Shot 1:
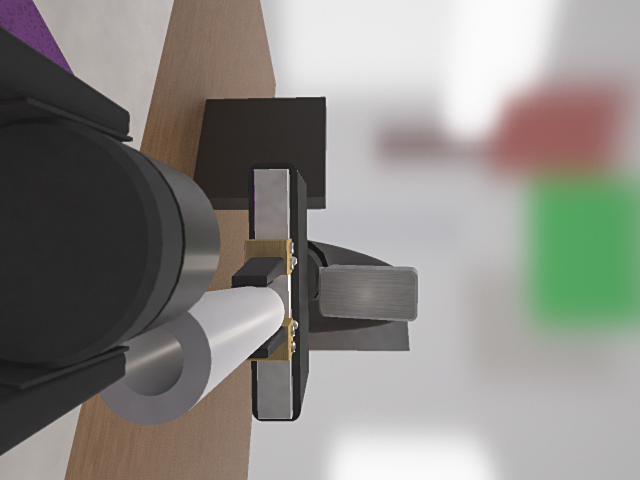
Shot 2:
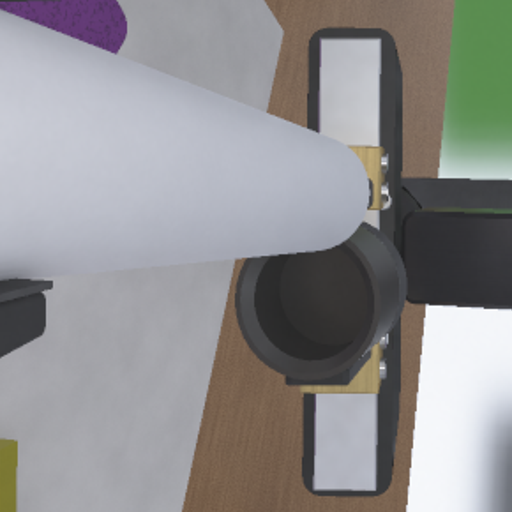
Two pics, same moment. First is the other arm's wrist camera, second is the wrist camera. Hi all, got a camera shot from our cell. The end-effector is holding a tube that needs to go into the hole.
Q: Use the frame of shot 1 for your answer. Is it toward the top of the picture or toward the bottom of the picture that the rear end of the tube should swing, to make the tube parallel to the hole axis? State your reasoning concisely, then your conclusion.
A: Tip at x=150, y=361
50 mm back along its center line: x=228, y=325
If it were straight, that would be at x=227, y=313
The difference has a component of 11.5 px toward the bottom of the picture
At about 3.27 px/mm, that's 11.5 / 3.27 = 3.5 mm
Its rear end leans asin(3.5 / 50) = 4° that way, so its tip points toward the top of the picture
Answer: up
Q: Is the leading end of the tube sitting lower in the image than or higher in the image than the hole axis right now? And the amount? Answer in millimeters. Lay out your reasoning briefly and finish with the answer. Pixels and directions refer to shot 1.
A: Tip at x=150, y=361, hole at x=136, y=243
Gap along the axis ≈ 1.9 mm
Pushed straight in, it lands at x=145, y=364
Its miss has a component of 118.8 px toward the bottom of the picture
Scale that way ≈ 5.67 px/mm
Offset = 118.8 / 5.67 = 21.0 mm
Answer: 21.0 mm lower
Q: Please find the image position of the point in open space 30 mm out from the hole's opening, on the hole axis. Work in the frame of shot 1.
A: x=197, y=244
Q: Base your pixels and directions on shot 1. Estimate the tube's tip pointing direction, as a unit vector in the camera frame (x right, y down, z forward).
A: [-0.05, -0.09, -1.00]
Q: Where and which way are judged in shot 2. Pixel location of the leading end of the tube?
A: x=314, y=192
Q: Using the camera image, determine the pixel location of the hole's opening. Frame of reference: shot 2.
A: x=306, y=301
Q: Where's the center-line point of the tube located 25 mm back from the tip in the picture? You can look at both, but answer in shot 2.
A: x=259, y=185
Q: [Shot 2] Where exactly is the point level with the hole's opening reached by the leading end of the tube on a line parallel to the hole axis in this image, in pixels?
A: x=317, y=192
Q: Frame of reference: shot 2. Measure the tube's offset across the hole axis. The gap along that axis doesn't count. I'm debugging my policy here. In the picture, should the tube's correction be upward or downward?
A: Downward
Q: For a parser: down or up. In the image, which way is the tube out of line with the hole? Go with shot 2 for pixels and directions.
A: up
